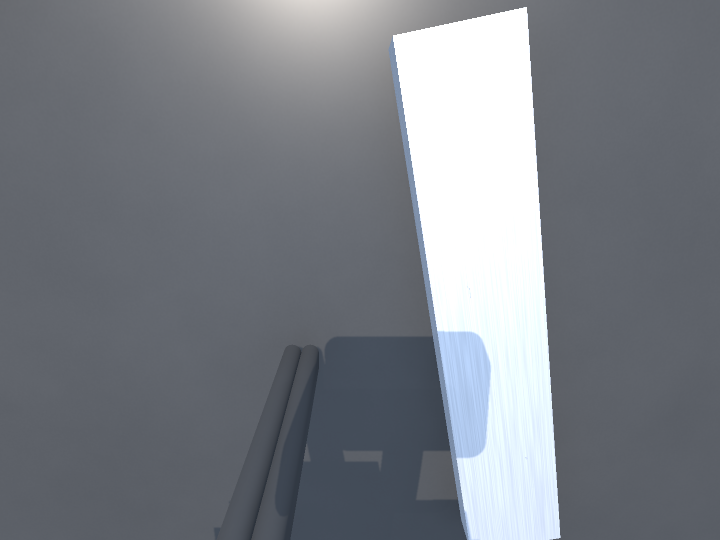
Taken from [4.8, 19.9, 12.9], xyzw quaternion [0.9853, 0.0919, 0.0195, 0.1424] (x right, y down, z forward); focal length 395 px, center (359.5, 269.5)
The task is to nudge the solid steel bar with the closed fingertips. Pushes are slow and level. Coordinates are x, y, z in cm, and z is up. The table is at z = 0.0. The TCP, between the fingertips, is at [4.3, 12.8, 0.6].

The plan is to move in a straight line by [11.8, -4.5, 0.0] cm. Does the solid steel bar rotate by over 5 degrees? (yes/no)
yes
